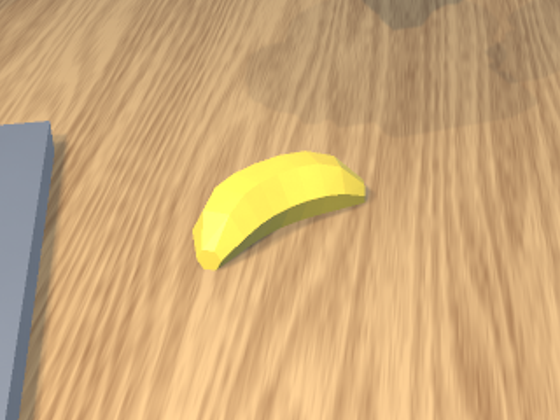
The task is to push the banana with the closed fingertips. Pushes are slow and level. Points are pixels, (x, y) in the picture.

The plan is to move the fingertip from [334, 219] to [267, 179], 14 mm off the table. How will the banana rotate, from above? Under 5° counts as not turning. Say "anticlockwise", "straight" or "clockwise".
anticlockwise
